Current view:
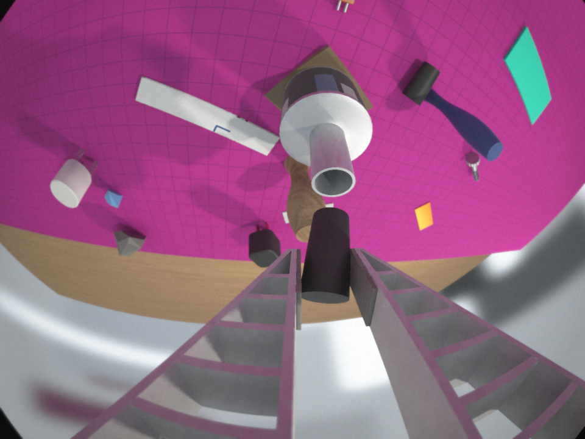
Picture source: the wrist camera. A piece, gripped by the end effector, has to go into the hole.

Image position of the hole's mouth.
(333, 183)
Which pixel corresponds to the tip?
(331, 218)
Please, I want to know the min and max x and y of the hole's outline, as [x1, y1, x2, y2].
[314, 169, 352, 195]
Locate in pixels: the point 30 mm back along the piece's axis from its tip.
(325, 286)
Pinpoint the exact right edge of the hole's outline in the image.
(352, 181)
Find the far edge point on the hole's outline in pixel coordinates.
(334, 195)
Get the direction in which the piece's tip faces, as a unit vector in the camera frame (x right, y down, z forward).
[0.14, -0.82, 0.55]
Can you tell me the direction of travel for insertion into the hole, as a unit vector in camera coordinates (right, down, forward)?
[0.00, -0.83, 0.55]
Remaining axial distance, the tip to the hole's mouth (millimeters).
17.8 mm
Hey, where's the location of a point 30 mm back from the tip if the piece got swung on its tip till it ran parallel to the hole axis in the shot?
(336, 286)
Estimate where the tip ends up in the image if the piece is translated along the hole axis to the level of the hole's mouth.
(327, 186)
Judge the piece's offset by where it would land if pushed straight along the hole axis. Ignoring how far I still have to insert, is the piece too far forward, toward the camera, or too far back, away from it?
It's too far back.
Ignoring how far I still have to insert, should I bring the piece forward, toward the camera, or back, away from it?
I should bring it forward.
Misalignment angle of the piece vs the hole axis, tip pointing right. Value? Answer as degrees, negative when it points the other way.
8
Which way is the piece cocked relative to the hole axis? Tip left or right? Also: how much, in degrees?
Right, 8°
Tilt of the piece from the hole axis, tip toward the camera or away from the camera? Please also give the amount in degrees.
Away, 2°
